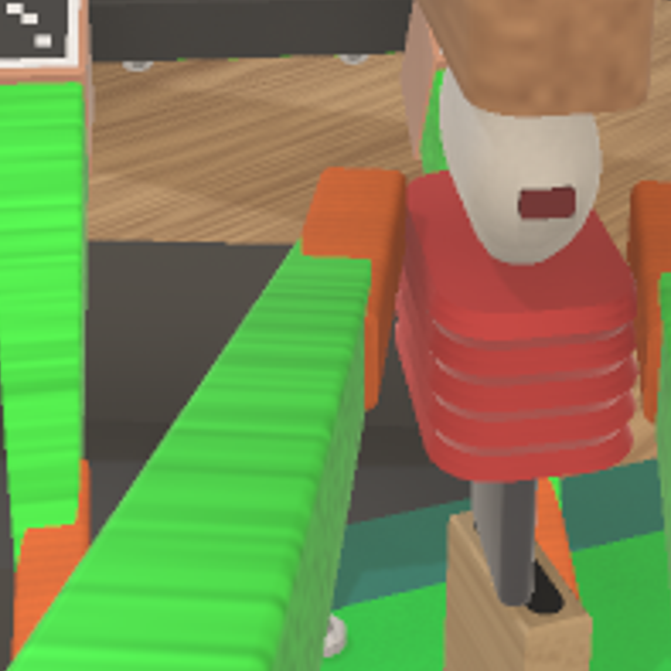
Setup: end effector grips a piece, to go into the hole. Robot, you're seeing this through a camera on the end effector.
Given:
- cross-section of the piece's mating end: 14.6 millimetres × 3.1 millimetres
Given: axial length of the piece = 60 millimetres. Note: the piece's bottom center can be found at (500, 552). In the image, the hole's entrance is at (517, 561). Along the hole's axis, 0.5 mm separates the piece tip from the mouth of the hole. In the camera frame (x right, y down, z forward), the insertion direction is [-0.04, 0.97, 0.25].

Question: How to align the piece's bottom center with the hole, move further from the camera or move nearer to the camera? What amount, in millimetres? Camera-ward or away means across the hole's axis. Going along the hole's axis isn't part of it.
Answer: nearer, 0.4 mm
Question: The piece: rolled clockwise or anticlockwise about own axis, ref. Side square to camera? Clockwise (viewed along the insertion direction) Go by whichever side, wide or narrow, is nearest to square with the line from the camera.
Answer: anticlockwise
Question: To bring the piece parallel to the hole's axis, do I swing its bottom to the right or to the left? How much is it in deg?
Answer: 0 degrees
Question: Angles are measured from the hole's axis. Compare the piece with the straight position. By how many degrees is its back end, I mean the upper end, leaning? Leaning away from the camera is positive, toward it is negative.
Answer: -4°
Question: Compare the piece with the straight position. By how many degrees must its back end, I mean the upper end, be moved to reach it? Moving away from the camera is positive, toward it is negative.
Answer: +4°
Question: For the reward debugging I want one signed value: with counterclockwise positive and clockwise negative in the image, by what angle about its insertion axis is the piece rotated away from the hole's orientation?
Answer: -11°
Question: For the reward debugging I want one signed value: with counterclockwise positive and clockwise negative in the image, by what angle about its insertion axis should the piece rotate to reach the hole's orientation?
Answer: 11°
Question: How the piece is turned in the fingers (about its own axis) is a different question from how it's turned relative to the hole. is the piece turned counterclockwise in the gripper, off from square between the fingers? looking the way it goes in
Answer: yes
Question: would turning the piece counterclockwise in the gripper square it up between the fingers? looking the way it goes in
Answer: no
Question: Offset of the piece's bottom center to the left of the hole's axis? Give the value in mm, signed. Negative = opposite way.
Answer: 1.6
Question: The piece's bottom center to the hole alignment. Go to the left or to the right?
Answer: right
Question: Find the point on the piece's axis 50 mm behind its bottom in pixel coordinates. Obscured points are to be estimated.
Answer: (520, 41)
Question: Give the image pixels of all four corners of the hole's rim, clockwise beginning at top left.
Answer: (468, 519), (502, 511), (571, 608), (533, 618)
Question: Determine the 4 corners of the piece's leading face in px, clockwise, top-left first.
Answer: (470, 506), (500, 502), (533, 603), (500, 607)
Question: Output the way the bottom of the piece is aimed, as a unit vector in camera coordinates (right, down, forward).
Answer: [-0.03, 0.95, 0.31]
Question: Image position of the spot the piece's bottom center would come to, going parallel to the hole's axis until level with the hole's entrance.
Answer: (500, 557)
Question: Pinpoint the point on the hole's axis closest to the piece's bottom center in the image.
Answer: (517, 556)
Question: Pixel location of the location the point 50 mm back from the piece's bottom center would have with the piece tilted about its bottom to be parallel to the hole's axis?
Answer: (524, 28)
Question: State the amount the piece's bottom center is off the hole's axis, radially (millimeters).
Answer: 1.6 mm
